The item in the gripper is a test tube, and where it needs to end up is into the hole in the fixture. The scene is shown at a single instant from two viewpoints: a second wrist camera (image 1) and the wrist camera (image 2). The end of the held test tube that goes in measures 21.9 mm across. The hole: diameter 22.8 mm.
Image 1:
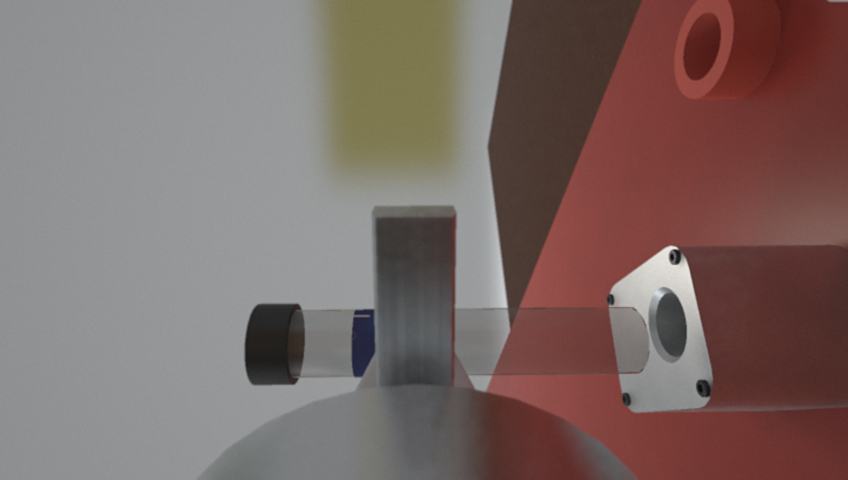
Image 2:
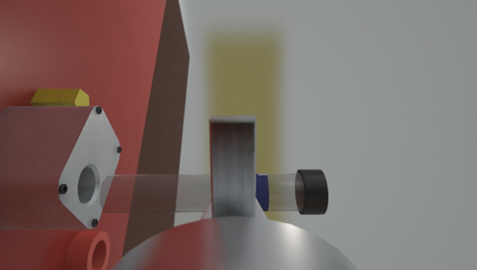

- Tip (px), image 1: (635, 339)
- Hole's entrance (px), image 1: (666, 324)
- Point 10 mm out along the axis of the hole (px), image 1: (638, 324)
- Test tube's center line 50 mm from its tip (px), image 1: (486, 341)
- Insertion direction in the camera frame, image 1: [1.00, -0.01, 0.02]
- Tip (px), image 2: (107, 193)
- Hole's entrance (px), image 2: (89, 185)
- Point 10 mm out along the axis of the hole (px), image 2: (105, 184)
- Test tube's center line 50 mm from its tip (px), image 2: (193, 192)
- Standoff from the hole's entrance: 16.6 mm
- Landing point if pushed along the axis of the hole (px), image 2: (79, 194)
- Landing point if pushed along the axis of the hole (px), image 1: (684, 339)
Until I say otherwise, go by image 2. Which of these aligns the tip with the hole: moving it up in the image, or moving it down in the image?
Up
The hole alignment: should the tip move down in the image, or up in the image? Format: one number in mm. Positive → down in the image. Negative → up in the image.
-5.3
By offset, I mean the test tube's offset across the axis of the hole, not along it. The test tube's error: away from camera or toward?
Toward the camera.
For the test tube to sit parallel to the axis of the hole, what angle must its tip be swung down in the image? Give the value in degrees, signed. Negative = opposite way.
0.0
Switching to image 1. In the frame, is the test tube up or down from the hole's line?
It's down from the line in the frame.
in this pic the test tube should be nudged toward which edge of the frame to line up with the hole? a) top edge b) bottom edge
a
